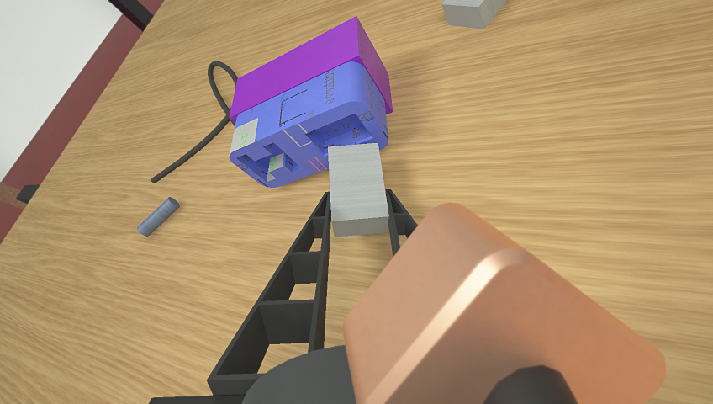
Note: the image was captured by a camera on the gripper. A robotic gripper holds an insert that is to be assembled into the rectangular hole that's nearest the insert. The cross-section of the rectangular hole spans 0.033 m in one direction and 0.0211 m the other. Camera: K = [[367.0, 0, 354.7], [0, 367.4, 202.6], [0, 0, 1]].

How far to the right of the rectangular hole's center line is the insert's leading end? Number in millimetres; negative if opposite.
+9

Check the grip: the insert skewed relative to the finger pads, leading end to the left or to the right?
left

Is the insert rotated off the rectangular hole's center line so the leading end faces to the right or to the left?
left

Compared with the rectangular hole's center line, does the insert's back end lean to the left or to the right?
right

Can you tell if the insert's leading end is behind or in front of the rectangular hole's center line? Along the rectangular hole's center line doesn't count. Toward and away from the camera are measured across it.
behind

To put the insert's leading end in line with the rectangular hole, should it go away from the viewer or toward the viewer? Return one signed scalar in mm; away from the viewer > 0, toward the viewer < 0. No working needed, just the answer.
-7

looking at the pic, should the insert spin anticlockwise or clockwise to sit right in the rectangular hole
anticlockwise

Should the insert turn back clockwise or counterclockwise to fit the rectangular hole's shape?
counterclockwise

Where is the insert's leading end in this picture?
[353, 154]

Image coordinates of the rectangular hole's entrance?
[338, 136]

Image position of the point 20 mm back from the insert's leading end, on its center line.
[356, 181]

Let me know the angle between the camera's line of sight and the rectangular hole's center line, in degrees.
47.4°

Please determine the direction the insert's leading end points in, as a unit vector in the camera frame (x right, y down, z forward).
[-0.08, -0.84, 0.54]

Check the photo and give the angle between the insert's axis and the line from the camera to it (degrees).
49.7°

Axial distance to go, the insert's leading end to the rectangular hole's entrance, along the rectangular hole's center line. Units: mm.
8 mm

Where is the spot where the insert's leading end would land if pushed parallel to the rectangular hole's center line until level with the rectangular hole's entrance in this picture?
[353, 144]

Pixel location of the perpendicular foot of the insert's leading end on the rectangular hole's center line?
[338, 146]

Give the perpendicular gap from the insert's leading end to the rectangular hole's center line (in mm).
11 mm
